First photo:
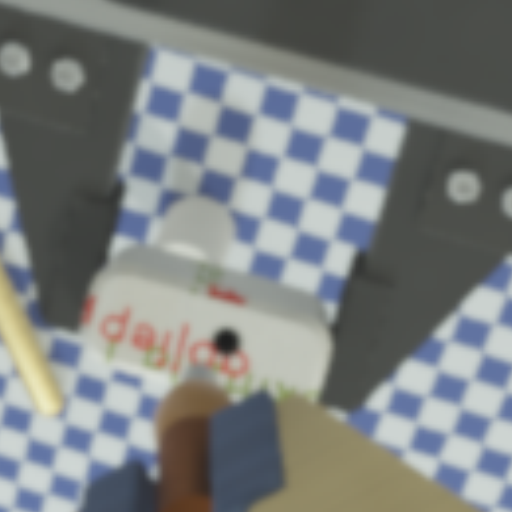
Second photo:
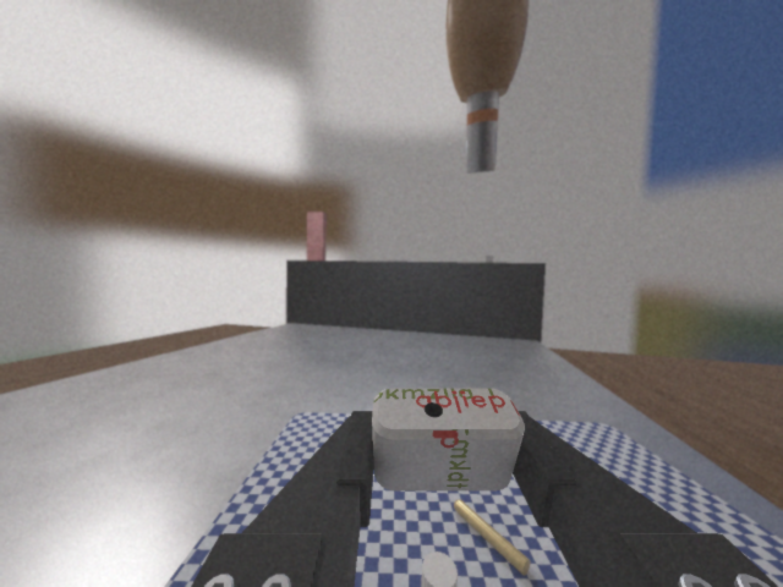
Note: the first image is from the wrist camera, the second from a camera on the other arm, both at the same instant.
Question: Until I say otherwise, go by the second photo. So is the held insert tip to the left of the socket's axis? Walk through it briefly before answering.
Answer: Tip at [480, 172], socket at [433, 409]
Gap along the axis ≈ 52.1 mm
Pushed straight in, it lands at [447, 438]
Its miss has a component of 17.1 px right
Scale that way ≈ 4.53 px/mm
Offset = 17.1 / 4.53 = 3.8 mm
Final answer: no

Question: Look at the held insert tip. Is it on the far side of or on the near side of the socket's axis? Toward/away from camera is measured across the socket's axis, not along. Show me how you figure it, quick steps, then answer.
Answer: The second photo: tip at [480, 172], socket at [433, 409]
The first photo: tip at [198, 379], socket at [226, 342]
Let g be the gap along the axis, d the offset away from the second photo's camera, and s the offset to the right in the second photo
s ≈ 3.8 mm
In the second photo it looks 30.6 mm out along the axis: 0.69 g + 0.73 d - 0.03 s = 30.6
In the first photo it looks 4.7 mm out along the axis: 0.23 g + 0.94 d - 0.25 s = 4.7
Solving: g = 51.5 mm, d = -6.6 mm
Final answer: near side

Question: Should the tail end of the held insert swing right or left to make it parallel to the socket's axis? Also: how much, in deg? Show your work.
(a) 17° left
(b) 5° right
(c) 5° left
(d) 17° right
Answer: Tip at [480, 172]
10 mm back along its center line: [483, 82]
If it were straight, that would be at [491, 81]
The difference has a component of 8.1 px left
At about 8.65 px/mm, that's 8.1 / 8.65 = 0.9 mm
Its tail end leans asin(0.9 / 10) = 5° that way, so its tip points right
Final answer: b

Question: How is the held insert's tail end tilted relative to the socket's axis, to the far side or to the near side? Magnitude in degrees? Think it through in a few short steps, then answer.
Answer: Tip at [480, 172]
10 mm back along its center line: [483, 82]
If it were straight, that would be at [491, 81]
The difference has a component of 0.5 px to the far side
At about 2.58 px/mm, that's 0.5 / 2.58 = 0.2 mm
Its tail end leans asin(0.2 / 10) = 1° that way, so its tip points to the near side
Final answer: far side, 1°

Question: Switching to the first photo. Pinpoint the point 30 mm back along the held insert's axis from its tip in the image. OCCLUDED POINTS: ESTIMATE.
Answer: [195, 483]

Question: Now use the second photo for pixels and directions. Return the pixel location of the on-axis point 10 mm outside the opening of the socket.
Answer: [436, 377]

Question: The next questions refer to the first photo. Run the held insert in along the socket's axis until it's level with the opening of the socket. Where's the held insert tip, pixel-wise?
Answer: [227, 287]

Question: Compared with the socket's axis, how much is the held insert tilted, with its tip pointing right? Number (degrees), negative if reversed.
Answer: -4

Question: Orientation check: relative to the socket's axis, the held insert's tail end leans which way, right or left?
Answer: right
